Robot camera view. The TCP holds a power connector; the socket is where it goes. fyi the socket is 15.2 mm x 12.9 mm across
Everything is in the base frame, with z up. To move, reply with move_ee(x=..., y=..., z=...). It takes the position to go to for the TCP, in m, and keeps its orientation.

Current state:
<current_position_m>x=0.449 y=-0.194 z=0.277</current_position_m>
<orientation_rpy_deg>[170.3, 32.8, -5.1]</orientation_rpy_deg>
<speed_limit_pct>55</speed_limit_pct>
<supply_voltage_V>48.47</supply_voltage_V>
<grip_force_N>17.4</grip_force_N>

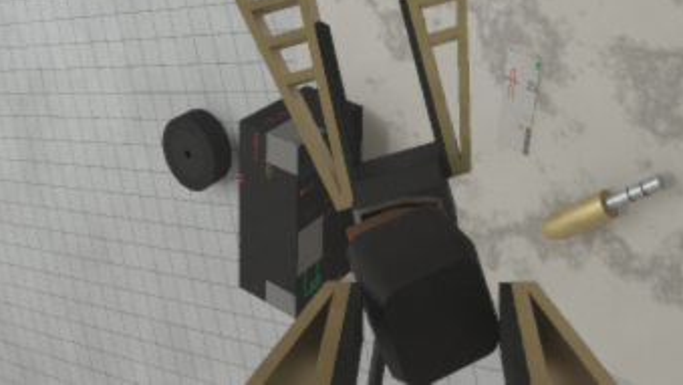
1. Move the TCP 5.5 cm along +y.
move_ee(x=0.449, y=-0.139, z=0.277)
